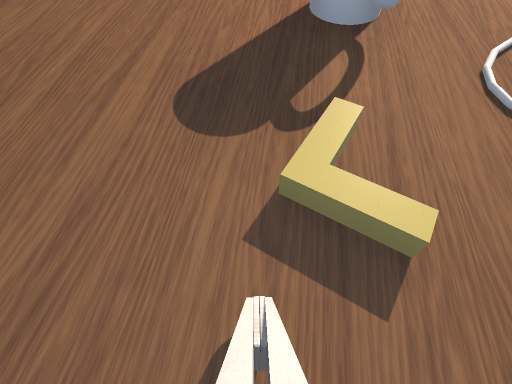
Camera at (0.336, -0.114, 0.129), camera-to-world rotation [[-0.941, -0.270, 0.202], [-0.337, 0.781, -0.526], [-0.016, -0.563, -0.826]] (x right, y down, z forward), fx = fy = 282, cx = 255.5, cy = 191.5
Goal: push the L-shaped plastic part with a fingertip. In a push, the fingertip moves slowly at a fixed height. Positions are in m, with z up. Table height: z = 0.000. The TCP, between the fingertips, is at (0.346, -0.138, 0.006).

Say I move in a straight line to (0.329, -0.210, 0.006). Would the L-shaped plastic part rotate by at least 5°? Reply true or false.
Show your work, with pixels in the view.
The push goes from (259, 306) to (332, 183).
In the view, it goes mostly up.
The center of mass is at (341, 172).
The push's line passes through the center of mass.
Pushing up, through the center of mass, slides it with almost no turn.
Answer: false

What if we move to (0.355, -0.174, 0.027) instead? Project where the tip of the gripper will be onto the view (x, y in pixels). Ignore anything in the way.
(266, 204)

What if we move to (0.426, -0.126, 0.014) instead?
(70, 263)

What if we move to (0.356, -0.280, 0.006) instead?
(313, 95)
